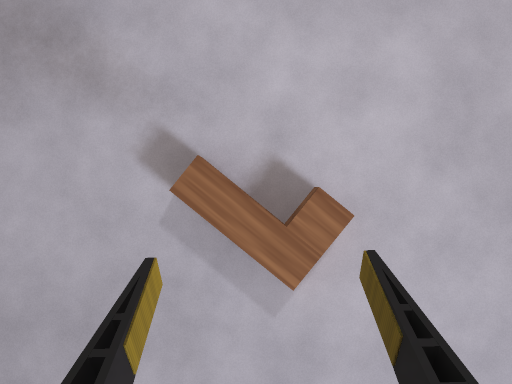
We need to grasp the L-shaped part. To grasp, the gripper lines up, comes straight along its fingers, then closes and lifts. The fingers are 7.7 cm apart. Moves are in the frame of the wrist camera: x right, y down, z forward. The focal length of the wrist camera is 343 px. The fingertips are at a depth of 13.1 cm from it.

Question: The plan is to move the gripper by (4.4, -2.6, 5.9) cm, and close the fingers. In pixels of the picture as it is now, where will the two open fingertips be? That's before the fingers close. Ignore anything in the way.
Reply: (268, 199) and (407, 194)

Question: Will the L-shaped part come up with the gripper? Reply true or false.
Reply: false

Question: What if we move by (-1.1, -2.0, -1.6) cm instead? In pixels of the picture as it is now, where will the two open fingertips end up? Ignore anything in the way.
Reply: (111, 221) and (342, 213)

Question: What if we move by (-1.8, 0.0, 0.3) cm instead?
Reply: (116, 269) and (313, 262)
